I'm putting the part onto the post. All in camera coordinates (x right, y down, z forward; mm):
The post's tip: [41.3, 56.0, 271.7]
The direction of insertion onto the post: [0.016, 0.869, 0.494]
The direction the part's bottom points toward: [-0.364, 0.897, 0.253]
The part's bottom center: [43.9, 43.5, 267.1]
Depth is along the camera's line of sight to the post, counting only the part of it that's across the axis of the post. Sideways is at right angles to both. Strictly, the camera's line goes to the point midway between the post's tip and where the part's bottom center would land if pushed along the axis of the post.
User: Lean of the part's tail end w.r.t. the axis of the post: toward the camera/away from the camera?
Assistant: away
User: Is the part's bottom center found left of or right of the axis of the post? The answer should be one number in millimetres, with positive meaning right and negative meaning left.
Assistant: 2.3
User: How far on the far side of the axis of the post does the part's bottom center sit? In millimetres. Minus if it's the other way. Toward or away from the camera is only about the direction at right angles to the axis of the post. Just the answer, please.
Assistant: 2.7
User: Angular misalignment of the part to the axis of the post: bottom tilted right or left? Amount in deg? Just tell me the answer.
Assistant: 19° left
